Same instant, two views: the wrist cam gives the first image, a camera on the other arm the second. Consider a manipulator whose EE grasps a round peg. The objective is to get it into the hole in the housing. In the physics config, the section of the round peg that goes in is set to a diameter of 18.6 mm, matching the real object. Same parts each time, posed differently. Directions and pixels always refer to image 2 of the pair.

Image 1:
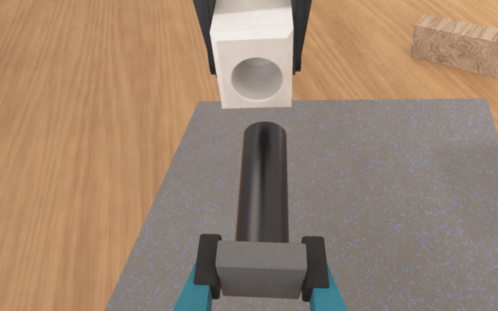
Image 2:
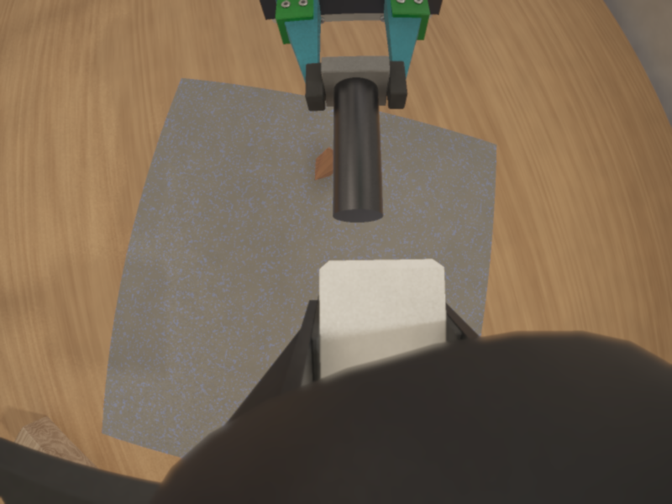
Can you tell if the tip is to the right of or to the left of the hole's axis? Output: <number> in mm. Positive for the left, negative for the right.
4.1

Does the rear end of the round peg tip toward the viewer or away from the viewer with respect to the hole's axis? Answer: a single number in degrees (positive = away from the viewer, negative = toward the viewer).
2

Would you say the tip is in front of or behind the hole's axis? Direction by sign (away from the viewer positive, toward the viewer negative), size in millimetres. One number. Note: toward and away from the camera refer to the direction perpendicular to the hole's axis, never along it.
14.3

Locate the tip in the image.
[358, 216]

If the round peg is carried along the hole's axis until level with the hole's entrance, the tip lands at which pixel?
[359, 271]

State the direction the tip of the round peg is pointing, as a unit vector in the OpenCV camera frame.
[0.00, 0.98, -0.18]

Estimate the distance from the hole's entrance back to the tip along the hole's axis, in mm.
20.2 mm

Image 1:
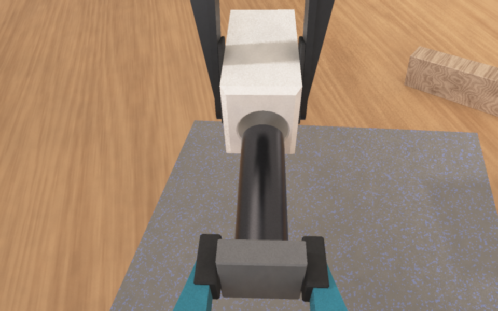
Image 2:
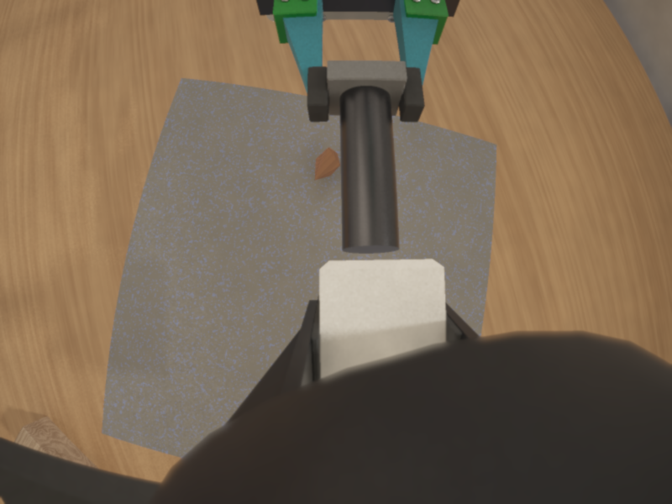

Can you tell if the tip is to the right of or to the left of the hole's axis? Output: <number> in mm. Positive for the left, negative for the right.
0.0

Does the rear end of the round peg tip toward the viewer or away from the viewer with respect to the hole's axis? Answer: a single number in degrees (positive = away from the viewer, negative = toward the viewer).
0

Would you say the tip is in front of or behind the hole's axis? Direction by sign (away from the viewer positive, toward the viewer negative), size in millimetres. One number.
0.0

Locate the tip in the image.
[370, 249]

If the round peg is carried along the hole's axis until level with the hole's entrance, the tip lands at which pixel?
[371, 267]

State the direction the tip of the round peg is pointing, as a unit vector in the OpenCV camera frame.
[0.01, 0.99, -0.13]

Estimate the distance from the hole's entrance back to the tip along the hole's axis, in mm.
5.6 mm

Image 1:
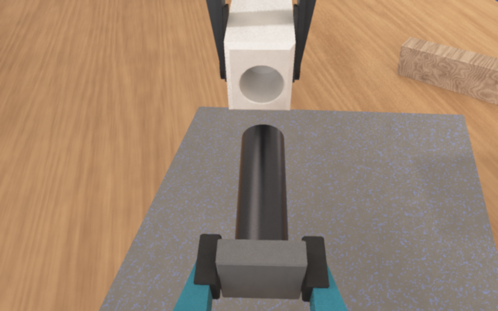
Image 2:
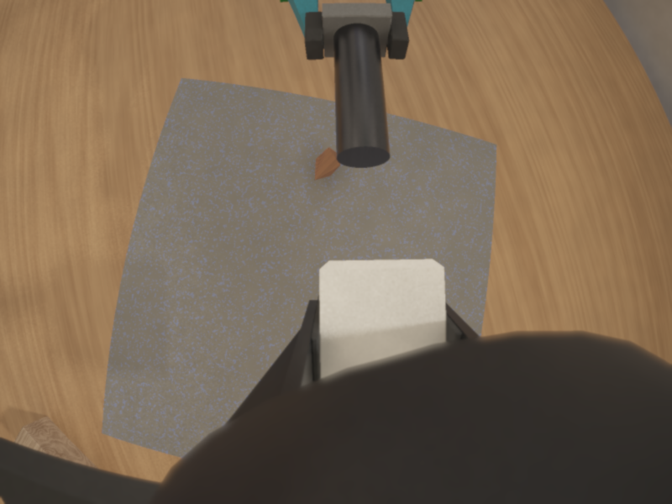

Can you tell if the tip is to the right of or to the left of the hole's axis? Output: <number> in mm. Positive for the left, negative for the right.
1.5

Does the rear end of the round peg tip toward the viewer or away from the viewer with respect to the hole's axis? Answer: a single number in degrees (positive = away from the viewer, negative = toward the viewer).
2

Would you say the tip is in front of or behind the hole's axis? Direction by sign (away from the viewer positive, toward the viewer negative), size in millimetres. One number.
1.3

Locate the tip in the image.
[363, 157]

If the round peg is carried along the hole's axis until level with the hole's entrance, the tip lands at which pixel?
[366, 267]

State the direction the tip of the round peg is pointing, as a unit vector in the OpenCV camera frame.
[0.02, 0.99, -0.17]

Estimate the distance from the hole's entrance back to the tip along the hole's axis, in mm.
38.0 mm

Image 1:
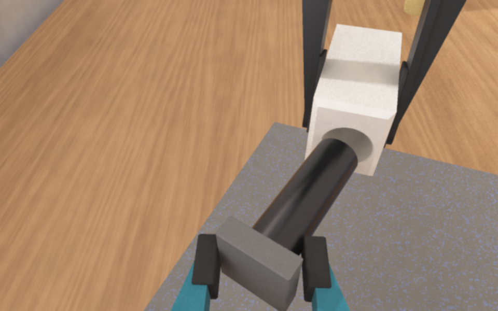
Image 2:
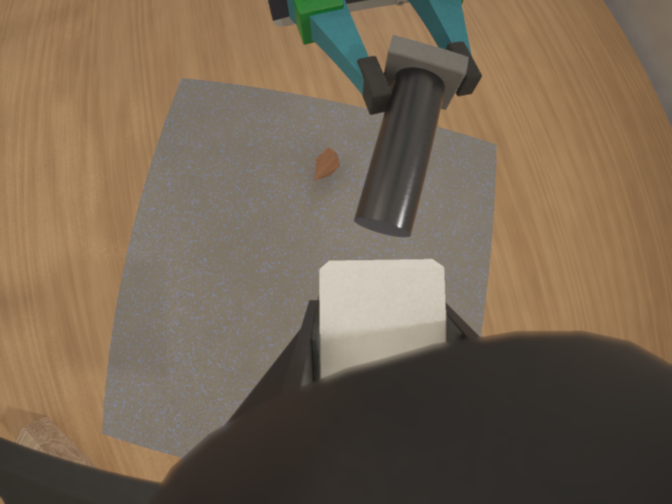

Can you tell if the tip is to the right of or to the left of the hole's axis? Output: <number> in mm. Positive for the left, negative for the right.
-3.8

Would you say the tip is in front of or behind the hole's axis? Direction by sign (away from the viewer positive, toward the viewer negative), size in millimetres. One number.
-5.1

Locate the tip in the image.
[382, 228]

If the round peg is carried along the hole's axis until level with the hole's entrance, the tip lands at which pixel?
[383, 265]

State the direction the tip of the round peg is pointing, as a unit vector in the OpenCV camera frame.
[-0.28, 0.95, -0.11]

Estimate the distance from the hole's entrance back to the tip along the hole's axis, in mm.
11.7 mm
